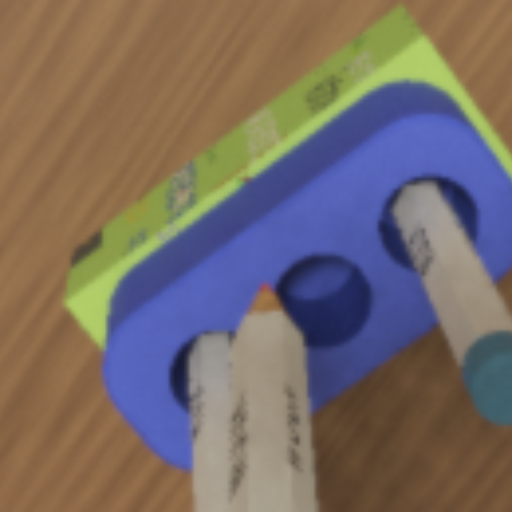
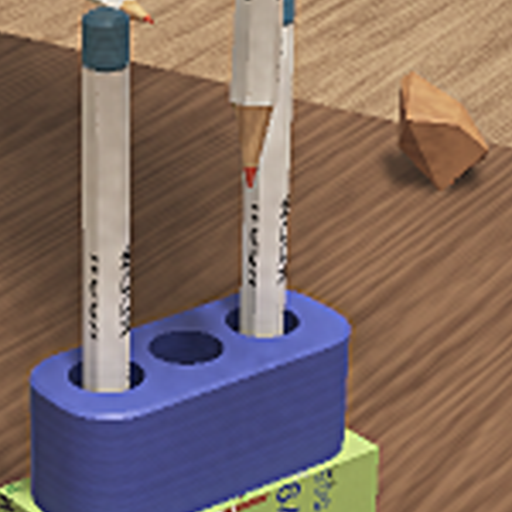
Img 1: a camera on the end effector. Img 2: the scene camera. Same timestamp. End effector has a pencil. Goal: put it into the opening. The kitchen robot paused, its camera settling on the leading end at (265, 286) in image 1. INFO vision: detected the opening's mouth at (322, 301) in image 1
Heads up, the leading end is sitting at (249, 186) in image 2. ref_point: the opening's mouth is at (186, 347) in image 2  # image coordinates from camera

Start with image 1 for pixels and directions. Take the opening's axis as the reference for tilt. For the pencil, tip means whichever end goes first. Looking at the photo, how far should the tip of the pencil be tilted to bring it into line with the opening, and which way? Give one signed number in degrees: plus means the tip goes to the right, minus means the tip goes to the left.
-3°

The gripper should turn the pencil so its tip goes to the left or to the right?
So the tip goes to the left.

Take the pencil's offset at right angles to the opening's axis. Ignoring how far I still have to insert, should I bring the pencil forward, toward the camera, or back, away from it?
I should bring it back.

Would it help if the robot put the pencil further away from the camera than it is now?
Yes

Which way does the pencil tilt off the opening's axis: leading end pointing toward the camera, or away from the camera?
Toward

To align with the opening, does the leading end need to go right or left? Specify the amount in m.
Right, 0.0069 m

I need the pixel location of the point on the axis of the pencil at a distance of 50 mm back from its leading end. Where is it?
(273, 496)

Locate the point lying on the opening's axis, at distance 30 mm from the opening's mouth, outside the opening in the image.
(340, 371)

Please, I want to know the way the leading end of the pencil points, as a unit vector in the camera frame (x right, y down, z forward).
[0.00, -0.46, 0.89]

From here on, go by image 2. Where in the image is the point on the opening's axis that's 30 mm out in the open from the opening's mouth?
(188, 199)

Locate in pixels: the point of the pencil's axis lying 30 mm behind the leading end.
(258, 15)

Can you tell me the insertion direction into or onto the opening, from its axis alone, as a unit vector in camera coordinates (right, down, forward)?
[0.01, 0.89, 0.46]

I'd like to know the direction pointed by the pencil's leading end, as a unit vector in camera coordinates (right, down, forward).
[-0.02, 0.94, 0.34]

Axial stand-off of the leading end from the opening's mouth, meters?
0.0383 m

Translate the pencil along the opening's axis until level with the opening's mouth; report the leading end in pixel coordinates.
(244, 381)

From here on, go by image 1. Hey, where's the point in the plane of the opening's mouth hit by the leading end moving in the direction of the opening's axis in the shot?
(251, 207)

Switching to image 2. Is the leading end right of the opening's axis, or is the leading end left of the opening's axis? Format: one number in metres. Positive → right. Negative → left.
0.0108

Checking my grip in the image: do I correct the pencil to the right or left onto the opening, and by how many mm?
Left, 10.8 mm
